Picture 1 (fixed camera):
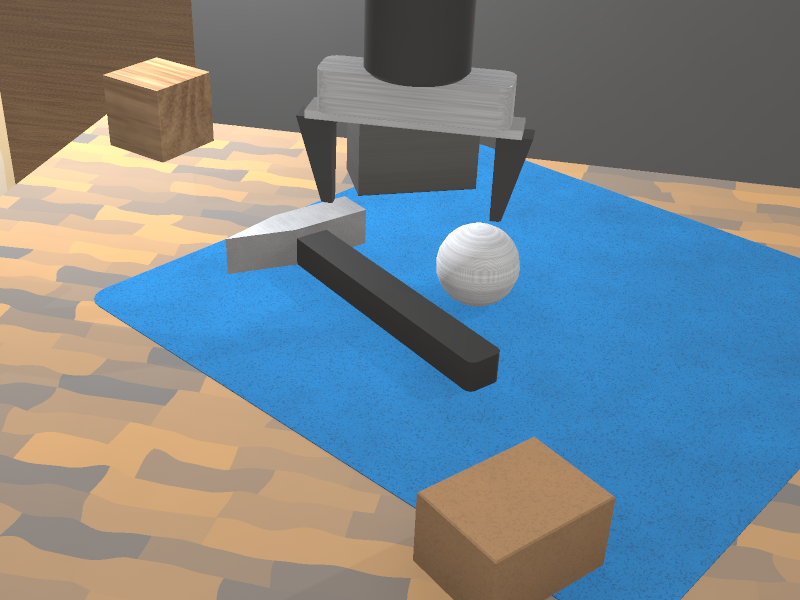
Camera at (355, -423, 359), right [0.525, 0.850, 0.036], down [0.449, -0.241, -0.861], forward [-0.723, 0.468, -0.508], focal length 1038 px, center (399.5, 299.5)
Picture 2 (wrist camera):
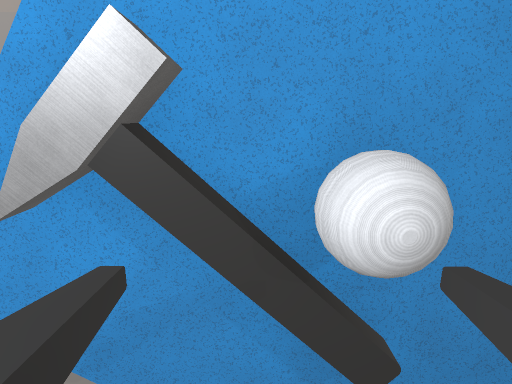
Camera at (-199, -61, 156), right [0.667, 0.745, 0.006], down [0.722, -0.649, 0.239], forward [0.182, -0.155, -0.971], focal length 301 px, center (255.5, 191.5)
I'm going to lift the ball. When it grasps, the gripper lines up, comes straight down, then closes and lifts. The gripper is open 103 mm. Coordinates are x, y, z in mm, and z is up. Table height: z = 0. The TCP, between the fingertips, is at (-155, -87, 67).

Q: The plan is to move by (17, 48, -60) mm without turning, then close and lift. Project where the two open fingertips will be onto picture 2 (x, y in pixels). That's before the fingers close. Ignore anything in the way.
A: (265, 181) and (468, 181)

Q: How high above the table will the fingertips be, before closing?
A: 7 mm

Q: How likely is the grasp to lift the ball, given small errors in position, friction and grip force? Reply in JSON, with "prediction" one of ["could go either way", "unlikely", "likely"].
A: {"prediction": "likely"}

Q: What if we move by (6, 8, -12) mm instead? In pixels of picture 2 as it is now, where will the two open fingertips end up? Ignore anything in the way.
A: (167, 257) and (449, 258)

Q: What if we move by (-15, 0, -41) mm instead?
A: (139, 207) and (368, 208)
